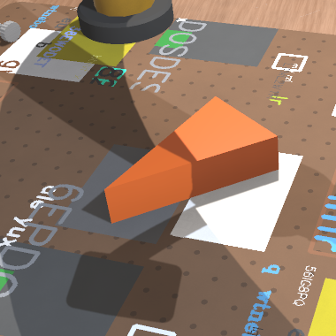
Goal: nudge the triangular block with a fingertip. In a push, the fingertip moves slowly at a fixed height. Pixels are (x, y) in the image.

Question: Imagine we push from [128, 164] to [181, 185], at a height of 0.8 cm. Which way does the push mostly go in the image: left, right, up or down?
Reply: right

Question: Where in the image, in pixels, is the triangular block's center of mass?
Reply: [203, 155]

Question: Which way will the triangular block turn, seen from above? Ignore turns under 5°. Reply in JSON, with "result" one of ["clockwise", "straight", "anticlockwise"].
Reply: {"result": "anticlockwise"}
